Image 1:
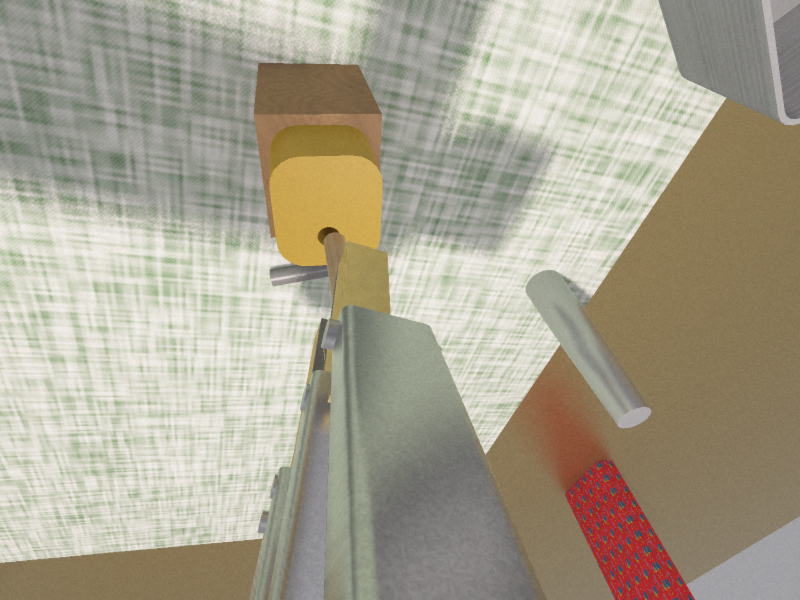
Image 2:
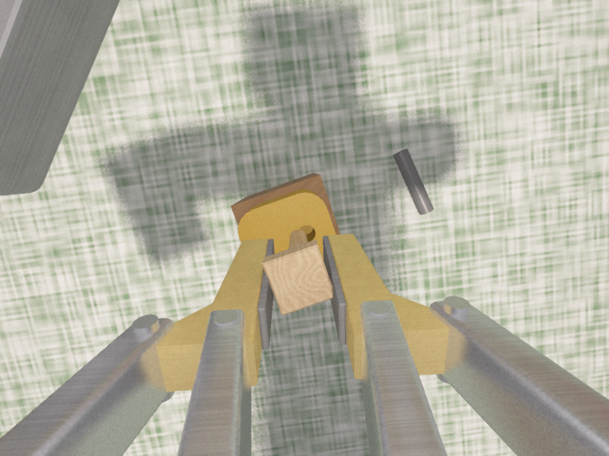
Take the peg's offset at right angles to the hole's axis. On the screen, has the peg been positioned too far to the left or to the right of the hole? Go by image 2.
It has been positioned too far to the left.

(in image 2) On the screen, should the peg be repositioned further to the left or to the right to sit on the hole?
It should be repositioned further to the right.

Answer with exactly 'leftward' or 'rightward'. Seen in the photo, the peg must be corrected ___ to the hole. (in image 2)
rightward
